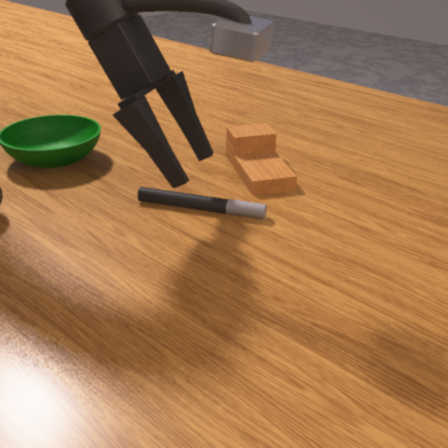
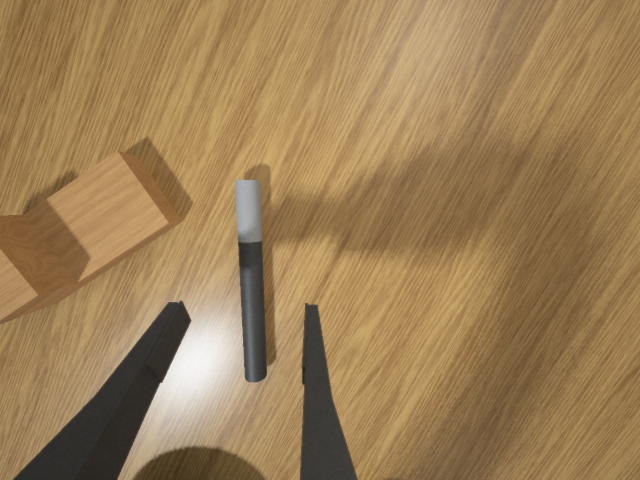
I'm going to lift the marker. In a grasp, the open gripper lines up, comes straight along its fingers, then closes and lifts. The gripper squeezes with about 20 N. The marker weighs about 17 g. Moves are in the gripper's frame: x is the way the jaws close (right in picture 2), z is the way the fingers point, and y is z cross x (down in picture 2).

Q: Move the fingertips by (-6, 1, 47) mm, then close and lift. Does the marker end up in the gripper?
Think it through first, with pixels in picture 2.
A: Open fingertips: (207, 254) and (299, 256)
Their height above the table: 7 mm
Way in: clear.
The fingers overlap it by 16 mm from their tips.
Width at the pads: 15 mm
Once gripped, the pads press on it head-on.
Weight: about 17 g
Center of mass: (252, 282)
The pads can hold that.
Answer: Yes

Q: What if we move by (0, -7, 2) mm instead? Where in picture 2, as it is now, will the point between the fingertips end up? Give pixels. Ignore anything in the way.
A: (245, 299)

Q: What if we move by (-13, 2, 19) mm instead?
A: (233, 287)
